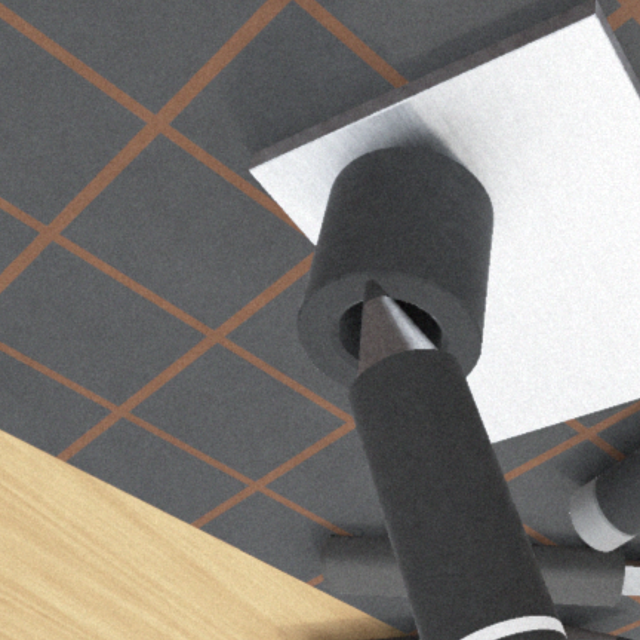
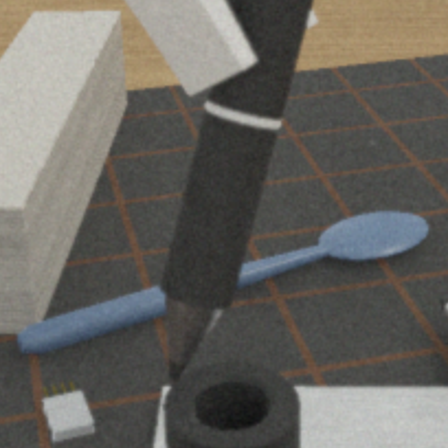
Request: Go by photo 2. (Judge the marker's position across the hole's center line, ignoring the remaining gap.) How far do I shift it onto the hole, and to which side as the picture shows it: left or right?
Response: 13.2 mm to the right
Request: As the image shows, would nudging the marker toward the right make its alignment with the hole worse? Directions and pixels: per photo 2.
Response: No
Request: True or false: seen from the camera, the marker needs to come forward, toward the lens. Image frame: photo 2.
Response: True
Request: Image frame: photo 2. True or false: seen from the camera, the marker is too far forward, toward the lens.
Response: False
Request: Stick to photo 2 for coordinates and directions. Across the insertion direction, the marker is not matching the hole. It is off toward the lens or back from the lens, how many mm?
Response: Back from the lens, 6.9 mm.
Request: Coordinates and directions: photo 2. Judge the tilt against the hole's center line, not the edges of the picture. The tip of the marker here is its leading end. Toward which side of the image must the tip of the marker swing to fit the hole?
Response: Right
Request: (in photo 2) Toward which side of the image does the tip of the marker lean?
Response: Left
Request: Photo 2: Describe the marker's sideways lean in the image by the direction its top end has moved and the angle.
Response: Right, 16.8°
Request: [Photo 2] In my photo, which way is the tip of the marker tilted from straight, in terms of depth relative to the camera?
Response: Toward the camera
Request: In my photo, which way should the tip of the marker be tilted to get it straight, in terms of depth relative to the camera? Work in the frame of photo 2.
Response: Away from the camera
